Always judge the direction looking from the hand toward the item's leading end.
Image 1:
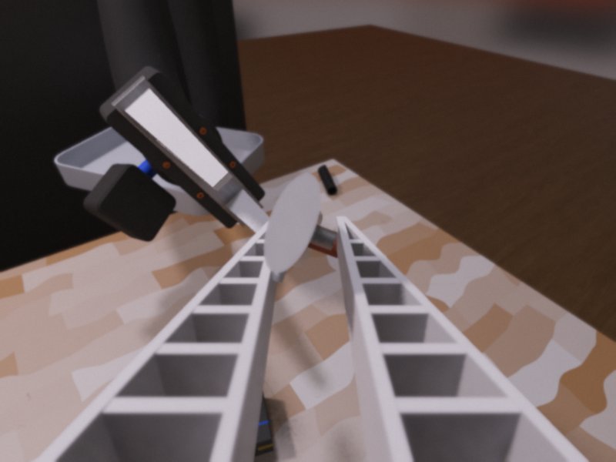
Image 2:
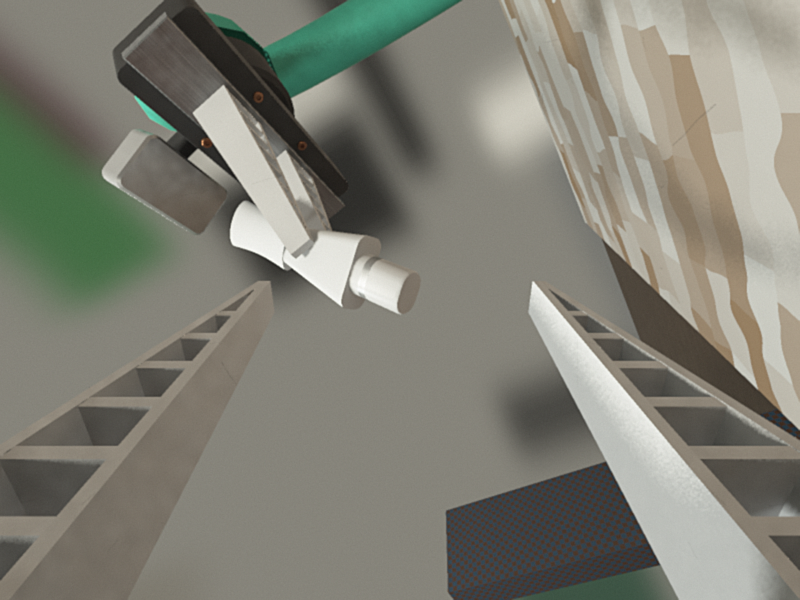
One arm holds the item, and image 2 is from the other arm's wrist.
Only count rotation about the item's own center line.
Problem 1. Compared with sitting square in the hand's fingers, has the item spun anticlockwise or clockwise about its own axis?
Clockwise

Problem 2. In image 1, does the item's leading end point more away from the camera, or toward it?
Away
